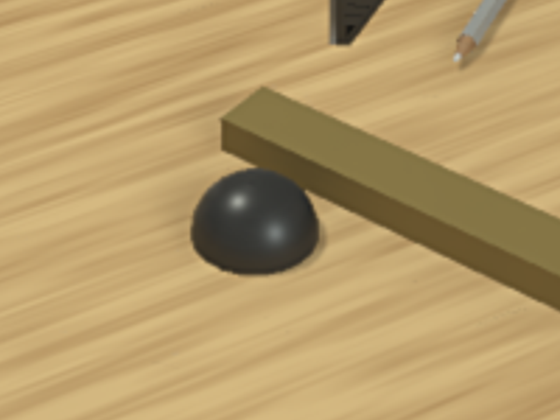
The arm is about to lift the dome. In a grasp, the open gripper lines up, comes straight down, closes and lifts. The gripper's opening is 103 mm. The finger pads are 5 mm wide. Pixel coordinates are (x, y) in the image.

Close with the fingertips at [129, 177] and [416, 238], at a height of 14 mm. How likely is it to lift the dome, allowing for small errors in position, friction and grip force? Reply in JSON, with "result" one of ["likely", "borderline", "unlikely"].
{"result": "borderline"}
